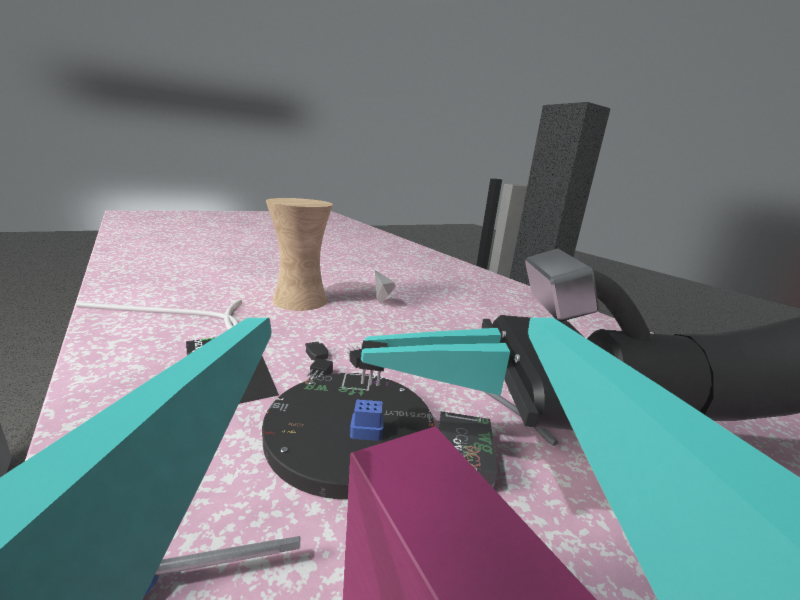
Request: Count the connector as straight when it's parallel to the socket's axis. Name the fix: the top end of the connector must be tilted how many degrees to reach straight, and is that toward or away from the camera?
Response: 8 degrees toward the camera
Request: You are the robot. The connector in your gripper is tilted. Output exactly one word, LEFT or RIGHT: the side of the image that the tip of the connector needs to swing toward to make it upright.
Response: RIGHT
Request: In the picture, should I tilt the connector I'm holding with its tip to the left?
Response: No
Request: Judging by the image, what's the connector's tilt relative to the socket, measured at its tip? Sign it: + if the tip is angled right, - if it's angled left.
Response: -2°
